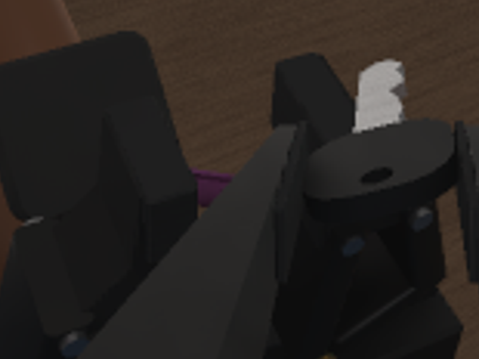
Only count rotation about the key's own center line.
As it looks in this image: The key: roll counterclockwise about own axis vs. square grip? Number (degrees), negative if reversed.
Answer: 15

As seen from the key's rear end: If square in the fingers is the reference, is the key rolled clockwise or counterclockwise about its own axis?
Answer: counterclockwise

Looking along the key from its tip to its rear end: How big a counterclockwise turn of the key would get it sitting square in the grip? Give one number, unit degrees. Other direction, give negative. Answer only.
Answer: 15
